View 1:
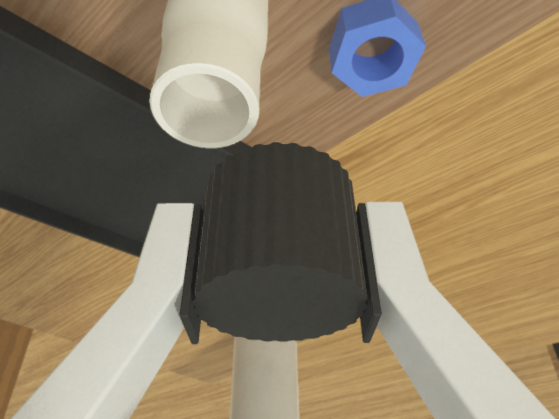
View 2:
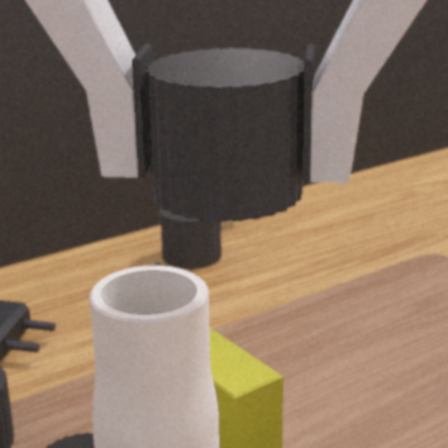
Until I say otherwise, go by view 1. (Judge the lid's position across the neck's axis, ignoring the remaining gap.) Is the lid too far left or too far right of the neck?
right

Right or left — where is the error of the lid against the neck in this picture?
Right

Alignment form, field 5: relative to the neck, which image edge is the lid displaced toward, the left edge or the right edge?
Right edge
